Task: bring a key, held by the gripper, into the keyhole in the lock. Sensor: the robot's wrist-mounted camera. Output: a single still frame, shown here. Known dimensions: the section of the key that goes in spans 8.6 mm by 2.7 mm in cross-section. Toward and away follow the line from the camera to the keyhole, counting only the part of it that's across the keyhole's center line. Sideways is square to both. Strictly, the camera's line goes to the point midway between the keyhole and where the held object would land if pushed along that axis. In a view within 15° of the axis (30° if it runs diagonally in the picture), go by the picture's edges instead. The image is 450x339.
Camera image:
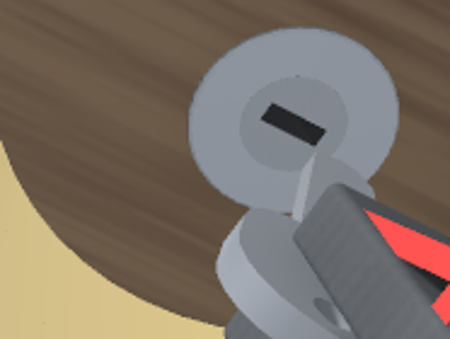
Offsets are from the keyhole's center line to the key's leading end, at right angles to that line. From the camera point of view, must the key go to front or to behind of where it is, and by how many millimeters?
To behind, 4 mm
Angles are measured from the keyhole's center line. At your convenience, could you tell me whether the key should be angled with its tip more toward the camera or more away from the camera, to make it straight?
Toward
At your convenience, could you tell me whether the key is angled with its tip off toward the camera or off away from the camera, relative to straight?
Away
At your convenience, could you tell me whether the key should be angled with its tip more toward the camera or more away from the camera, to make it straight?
Toward
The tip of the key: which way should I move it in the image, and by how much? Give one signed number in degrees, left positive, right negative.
11°
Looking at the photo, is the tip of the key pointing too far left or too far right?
It's pointing too far right.
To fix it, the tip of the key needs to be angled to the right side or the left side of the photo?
It needs to be angled to the left side.
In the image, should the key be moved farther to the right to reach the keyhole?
No
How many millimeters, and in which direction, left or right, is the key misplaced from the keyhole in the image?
2 mm, right
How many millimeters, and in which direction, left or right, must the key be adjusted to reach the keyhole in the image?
2 mm, left
